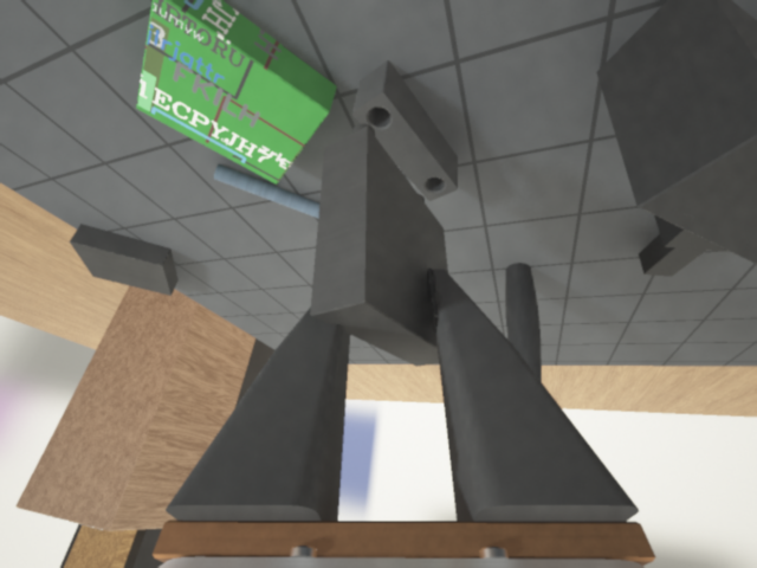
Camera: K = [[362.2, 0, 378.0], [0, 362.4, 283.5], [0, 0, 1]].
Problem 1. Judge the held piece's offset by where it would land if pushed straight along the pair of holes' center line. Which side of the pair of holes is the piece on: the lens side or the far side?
the lens side

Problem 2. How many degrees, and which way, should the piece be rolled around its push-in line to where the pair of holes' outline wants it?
8° counterclockwise.

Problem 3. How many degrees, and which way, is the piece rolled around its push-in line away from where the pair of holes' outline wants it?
8° clockwise.

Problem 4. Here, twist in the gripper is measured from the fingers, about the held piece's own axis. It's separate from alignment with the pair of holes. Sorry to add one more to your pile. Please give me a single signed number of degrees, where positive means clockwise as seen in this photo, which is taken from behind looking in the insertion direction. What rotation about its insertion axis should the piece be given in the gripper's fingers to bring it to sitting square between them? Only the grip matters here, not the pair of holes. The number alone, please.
28

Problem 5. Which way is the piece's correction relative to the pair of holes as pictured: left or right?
Right

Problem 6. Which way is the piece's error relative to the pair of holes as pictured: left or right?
Left

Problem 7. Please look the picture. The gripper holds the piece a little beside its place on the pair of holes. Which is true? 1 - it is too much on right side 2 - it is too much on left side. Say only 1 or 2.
2

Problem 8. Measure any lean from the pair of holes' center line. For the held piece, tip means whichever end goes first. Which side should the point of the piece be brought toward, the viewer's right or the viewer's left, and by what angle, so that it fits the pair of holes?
The viewer's right, 7°

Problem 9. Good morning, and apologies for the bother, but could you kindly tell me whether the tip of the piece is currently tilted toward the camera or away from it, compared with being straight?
Toward

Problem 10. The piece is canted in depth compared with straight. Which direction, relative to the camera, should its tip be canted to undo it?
Away from the camera

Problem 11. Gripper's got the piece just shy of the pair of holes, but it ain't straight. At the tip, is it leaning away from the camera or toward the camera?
Toward
